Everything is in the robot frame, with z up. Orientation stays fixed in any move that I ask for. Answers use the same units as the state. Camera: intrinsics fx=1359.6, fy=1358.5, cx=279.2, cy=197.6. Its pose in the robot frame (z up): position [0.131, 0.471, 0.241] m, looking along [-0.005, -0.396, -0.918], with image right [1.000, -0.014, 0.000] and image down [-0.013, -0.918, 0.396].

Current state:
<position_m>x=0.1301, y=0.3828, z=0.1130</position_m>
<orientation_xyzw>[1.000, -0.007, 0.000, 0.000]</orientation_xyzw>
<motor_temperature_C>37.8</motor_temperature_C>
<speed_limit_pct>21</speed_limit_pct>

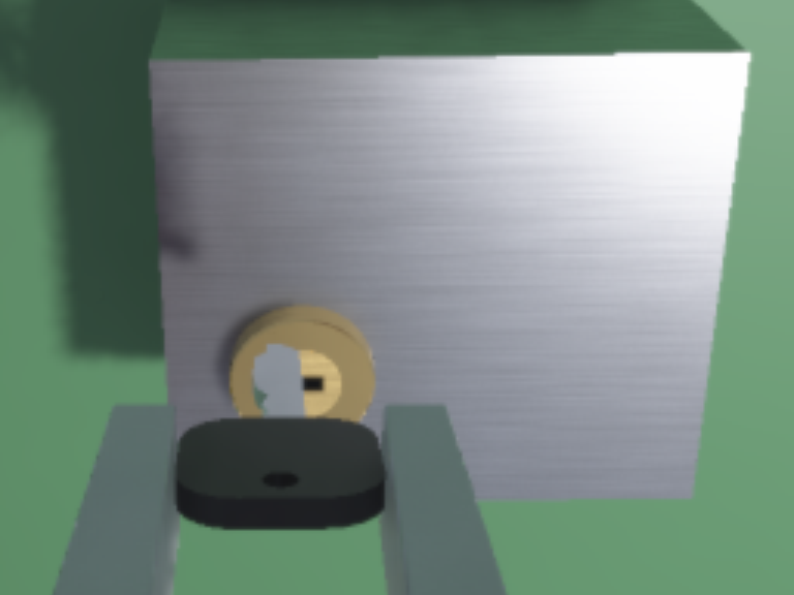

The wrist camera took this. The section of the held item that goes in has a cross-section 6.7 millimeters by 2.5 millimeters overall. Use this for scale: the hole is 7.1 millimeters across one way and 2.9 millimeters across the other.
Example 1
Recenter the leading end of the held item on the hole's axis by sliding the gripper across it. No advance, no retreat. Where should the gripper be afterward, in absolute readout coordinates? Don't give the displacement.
x=0.1341, y=0.3644, z=0.1130
